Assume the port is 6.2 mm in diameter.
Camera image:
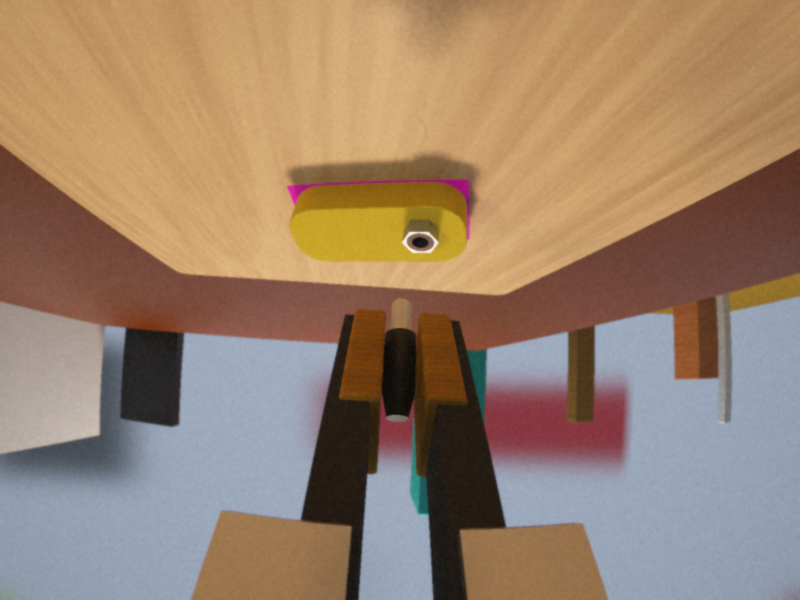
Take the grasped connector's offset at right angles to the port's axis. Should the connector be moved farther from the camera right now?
Yes

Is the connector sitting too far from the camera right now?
No
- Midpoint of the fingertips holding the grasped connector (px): (400, 348)
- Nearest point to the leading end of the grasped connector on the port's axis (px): (411, 327)
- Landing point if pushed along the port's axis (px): (412, 213)
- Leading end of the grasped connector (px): (401, 301)
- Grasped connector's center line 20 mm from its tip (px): (399, 365)
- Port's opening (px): (420, 242)

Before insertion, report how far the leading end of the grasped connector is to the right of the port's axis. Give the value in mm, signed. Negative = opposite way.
-3.8

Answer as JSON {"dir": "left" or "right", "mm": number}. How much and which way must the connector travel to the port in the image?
{"dir": "right", "mm": 3.8}
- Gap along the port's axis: 35.3 mm
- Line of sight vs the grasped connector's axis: 58°
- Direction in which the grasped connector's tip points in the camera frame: [0.04, -0.84, 0.54]

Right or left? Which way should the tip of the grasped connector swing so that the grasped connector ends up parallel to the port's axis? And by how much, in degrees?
4° right
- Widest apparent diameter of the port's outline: 17 px
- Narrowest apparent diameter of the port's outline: 11 px
